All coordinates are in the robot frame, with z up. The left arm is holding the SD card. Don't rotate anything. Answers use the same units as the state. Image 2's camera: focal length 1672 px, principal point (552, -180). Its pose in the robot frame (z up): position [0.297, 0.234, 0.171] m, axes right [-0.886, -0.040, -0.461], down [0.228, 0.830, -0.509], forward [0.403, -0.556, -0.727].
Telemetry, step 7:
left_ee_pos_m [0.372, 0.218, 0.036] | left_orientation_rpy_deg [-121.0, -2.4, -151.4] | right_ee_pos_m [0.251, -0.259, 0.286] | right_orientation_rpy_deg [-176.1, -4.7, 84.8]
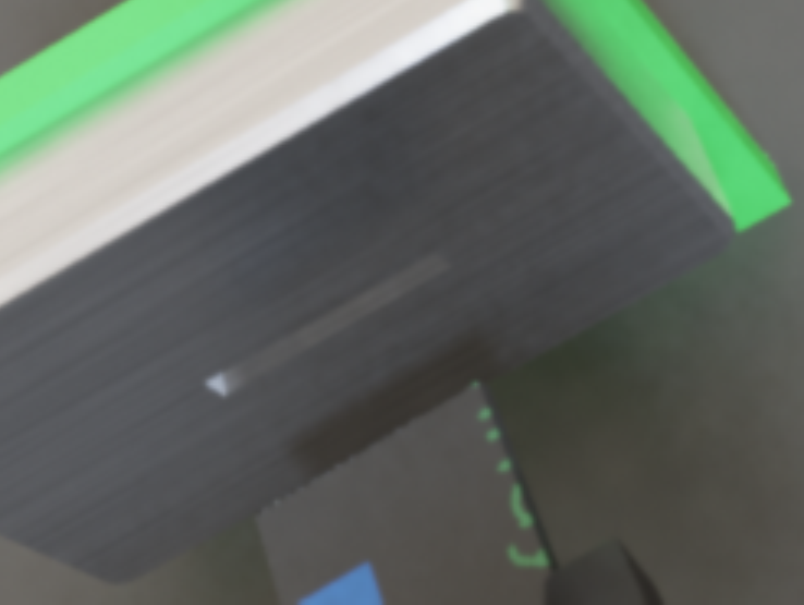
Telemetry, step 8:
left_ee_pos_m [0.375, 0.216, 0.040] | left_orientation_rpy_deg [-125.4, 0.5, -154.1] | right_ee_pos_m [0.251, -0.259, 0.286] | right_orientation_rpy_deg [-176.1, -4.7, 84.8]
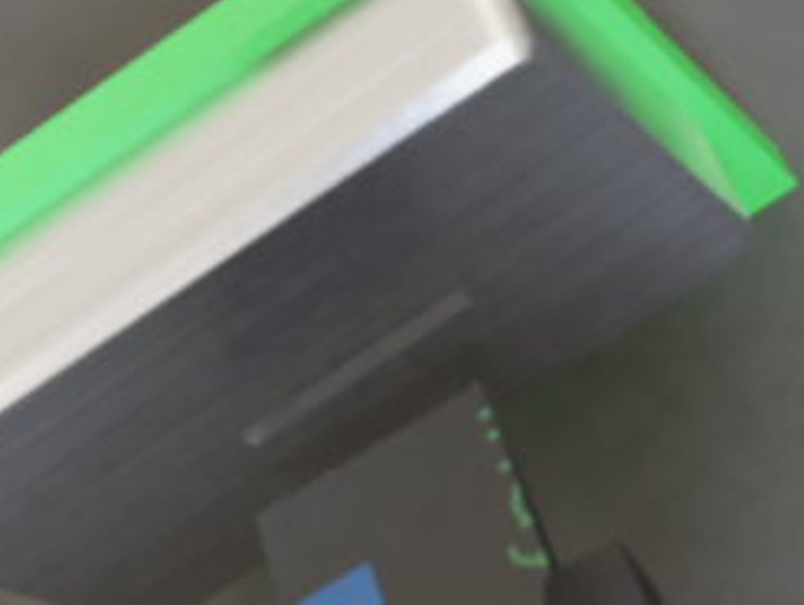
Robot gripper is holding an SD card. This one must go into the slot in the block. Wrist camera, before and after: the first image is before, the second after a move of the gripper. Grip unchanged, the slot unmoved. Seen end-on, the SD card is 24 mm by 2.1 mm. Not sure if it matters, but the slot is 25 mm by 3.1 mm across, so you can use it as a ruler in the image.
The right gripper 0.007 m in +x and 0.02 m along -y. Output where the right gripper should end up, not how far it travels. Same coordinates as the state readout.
[0.258, -0.279, 0.286]
